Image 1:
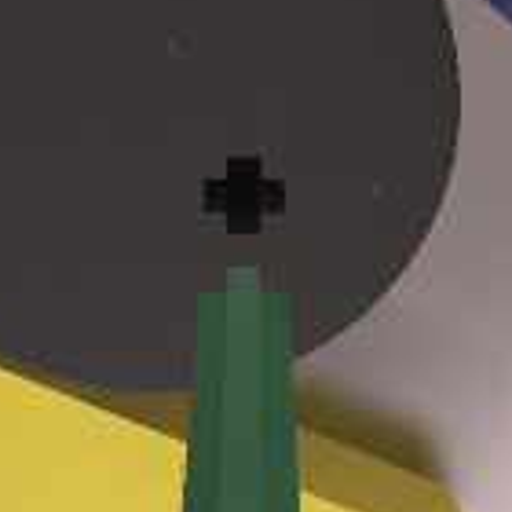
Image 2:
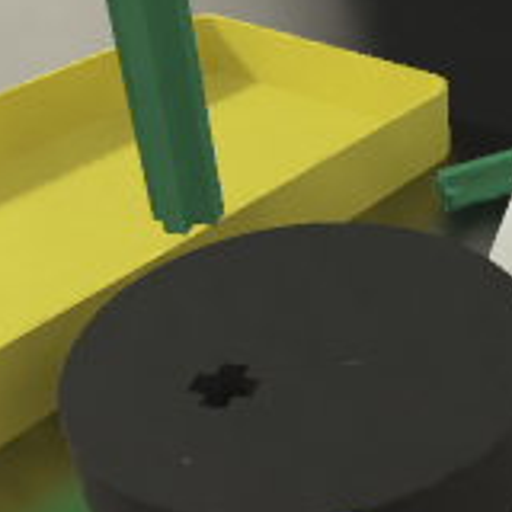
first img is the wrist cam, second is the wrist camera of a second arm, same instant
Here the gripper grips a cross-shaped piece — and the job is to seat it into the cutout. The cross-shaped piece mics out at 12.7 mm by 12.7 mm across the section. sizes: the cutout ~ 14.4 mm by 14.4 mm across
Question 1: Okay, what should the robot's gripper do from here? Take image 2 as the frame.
It's lined up and straight, so slide it straight in.
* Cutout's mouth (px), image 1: [244, 196]
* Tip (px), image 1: [244, 303]
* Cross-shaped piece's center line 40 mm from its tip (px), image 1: [241, 457]
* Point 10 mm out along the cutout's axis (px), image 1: [244, 218]
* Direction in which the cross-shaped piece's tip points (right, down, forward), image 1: [-0.01, -0.44, 0.90]
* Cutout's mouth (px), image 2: [224, 385]
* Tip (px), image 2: [189, 219]
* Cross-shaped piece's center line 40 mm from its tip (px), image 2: [150, 16]
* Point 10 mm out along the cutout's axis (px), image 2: [216, 348]
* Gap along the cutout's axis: 41 mm
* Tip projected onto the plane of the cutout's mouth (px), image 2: [222, 385]
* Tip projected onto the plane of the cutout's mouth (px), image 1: [244, 198]
